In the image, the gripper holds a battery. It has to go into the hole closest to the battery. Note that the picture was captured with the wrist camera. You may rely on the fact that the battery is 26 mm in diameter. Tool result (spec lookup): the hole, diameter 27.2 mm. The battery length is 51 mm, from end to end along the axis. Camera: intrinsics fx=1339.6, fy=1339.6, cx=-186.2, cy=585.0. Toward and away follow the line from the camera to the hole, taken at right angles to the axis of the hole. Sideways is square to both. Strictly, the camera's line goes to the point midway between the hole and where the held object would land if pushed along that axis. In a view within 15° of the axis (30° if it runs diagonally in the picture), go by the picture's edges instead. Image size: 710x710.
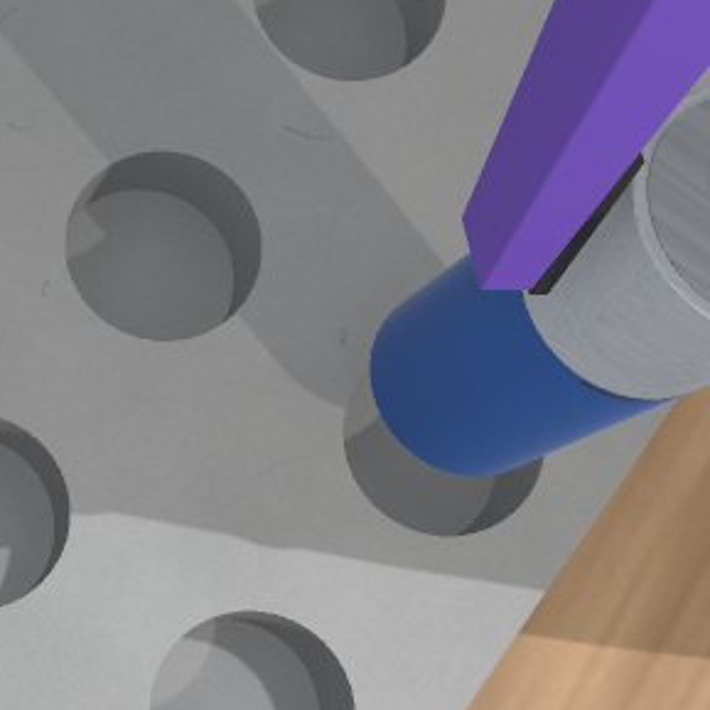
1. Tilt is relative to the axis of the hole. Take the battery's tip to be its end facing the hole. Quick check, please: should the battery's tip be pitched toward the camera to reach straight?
No
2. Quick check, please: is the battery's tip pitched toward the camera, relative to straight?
Yes
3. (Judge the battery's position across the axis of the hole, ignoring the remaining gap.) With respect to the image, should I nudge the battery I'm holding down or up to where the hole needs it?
down
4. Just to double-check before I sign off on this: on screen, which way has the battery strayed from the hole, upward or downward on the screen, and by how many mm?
Upward, 5 mm
